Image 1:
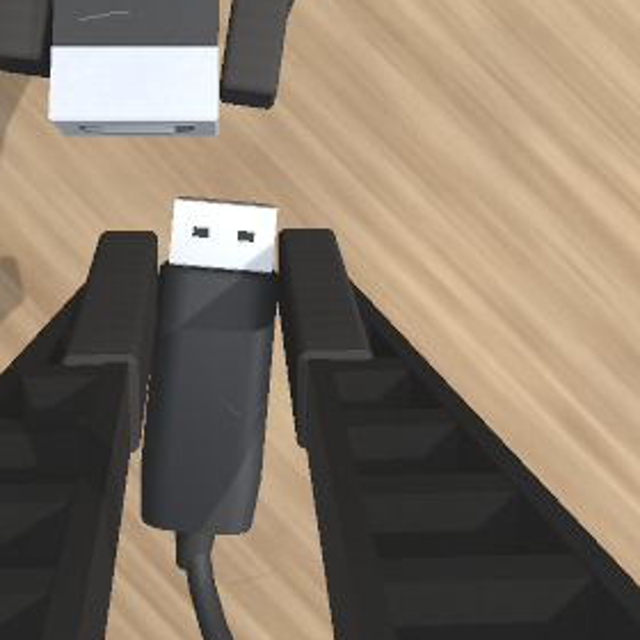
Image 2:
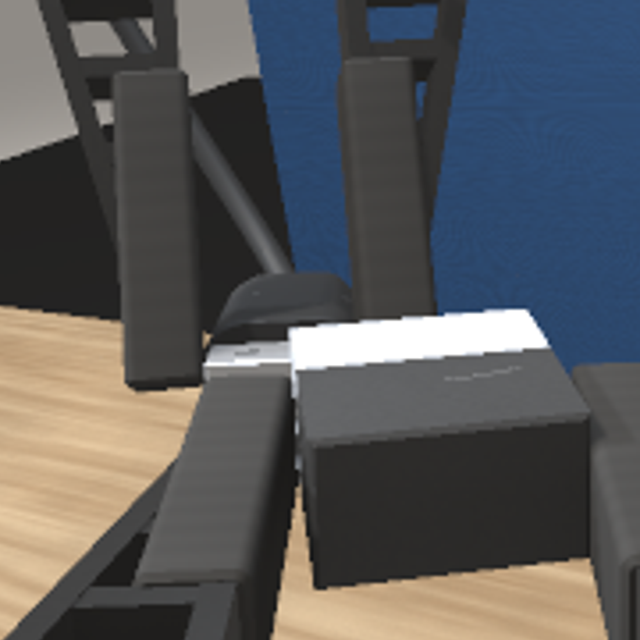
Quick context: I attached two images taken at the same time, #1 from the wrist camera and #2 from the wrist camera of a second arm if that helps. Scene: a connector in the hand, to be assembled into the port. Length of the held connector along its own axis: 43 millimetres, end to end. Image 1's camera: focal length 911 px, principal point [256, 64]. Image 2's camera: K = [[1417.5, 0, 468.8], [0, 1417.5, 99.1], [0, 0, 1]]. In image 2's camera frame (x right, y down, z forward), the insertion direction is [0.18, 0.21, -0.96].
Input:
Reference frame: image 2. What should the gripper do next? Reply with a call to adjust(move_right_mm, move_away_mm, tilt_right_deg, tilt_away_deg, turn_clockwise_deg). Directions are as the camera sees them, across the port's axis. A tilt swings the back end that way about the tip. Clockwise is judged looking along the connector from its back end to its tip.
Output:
adjust(12.6, -0.9, -3, -11, 0)
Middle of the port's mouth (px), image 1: [137, 129]
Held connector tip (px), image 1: [226, 201]
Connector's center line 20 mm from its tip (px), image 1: [212, 347]
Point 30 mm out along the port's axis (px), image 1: [132, 357]
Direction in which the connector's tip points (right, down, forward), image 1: [0.09, -0.99, 0.07]
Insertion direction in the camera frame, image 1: [-0.01, -0.97, 0.24]
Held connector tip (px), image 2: [276, 382]
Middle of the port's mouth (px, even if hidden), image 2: [410, 380]
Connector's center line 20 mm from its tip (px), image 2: [285, 341]
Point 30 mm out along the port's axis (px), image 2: [373, 276]
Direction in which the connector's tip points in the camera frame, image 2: [0.08, 0.03, -1.00]
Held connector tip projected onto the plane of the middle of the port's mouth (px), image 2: [281, 423]
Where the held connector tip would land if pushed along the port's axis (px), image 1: [226, 132]

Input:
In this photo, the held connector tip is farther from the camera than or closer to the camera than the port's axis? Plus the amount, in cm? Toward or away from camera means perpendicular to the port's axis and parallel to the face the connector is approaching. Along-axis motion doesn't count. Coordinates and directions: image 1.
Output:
0.3 cm farther
